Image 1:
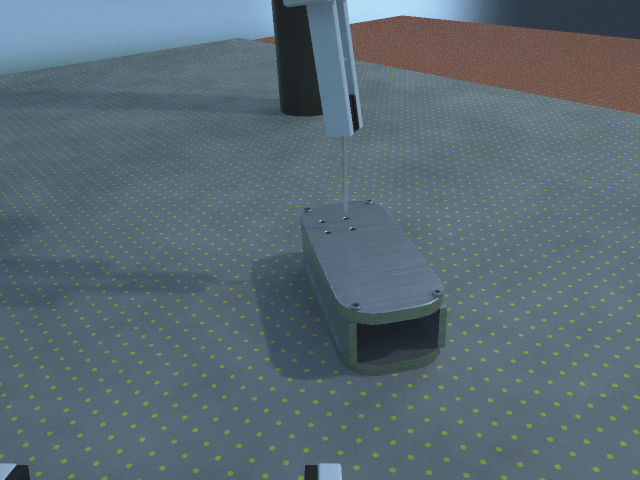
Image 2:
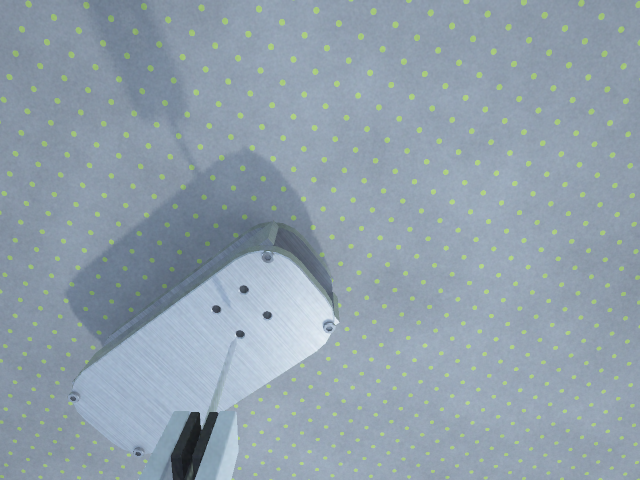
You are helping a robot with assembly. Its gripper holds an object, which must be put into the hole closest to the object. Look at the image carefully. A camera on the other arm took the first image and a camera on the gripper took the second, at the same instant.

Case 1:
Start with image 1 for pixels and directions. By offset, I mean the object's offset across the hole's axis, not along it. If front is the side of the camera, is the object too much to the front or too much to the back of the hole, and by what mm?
Too much to the back, 1 mm.
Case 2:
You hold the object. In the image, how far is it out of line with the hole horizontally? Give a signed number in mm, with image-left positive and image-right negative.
+3 mm
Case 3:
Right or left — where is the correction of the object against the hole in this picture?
Right
